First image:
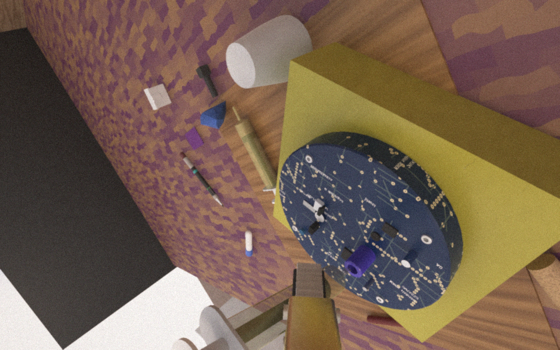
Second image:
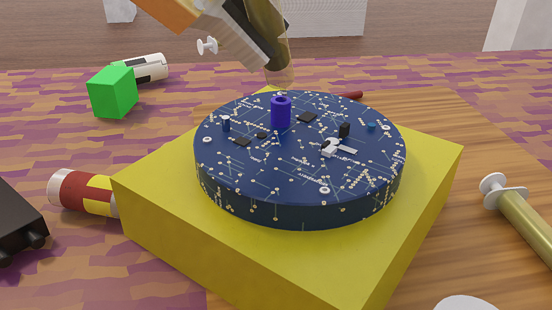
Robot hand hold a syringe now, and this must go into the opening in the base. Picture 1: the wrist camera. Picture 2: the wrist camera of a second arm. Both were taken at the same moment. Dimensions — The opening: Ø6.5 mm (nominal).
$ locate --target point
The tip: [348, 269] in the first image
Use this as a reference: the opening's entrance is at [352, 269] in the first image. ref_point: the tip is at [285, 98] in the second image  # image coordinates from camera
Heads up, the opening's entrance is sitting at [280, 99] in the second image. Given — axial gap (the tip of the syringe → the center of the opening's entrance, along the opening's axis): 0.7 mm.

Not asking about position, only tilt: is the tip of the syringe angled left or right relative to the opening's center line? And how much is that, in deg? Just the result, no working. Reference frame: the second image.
Right, 9.7°
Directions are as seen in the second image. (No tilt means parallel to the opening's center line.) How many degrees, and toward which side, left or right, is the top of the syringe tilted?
9.7 degrees, left
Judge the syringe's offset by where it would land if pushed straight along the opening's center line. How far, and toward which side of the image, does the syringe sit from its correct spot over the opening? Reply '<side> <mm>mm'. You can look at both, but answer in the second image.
right 2mm
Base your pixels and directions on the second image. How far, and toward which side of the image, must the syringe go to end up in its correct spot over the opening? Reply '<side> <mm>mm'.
left 2mm
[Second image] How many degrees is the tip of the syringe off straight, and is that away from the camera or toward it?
25.2°, away from the camera
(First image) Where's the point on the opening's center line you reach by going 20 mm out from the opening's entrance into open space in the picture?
[331, 293]
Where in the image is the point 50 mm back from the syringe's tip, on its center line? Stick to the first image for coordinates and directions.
[294, 302]
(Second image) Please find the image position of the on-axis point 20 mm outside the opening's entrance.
[281, 66]
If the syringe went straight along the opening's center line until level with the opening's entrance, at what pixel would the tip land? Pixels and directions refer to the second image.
[285, 99]
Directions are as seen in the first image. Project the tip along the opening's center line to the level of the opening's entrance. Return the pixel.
[349, 268]
